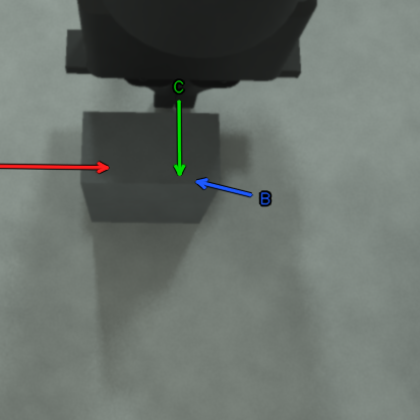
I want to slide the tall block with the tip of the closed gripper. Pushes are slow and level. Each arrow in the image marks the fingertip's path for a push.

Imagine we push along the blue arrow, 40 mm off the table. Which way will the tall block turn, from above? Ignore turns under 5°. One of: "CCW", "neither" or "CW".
neither
